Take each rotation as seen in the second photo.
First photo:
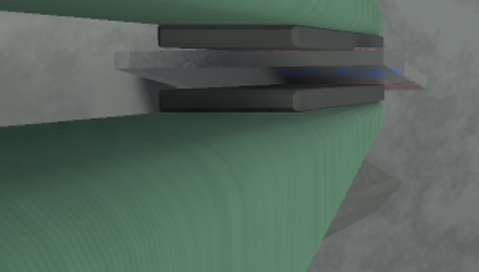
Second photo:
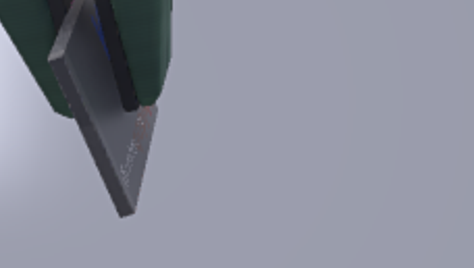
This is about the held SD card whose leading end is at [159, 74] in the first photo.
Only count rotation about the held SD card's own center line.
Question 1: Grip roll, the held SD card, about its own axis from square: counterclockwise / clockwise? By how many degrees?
8° counterclockwise
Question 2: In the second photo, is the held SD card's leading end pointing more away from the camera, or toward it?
toward
